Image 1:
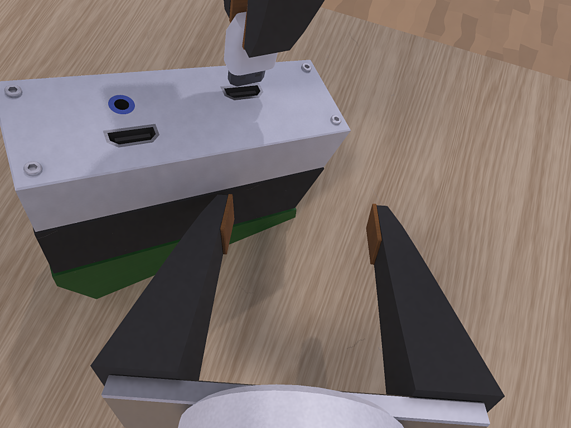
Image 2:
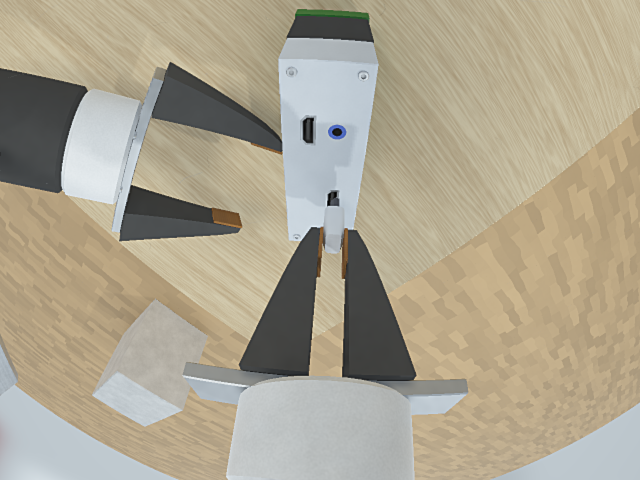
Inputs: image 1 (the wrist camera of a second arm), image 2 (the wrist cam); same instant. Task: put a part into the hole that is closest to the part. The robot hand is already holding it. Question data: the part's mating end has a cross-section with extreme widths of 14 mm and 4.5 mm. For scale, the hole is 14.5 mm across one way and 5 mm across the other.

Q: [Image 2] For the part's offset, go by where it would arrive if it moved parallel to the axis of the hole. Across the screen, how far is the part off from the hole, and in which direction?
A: 1.6 mm to the right
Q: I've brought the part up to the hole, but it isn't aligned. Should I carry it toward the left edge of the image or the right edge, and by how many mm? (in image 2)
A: The left edge, 1.6 mm
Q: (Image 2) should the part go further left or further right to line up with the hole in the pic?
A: further left
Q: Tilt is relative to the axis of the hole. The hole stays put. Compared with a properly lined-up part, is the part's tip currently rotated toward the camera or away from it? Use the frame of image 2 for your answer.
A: The tip is rotated 8.7° away from the camera.
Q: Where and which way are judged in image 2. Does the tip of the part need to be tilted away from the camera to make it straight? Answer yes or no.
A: no
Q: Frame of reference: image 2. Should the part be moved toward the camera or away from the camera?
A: toward the camera
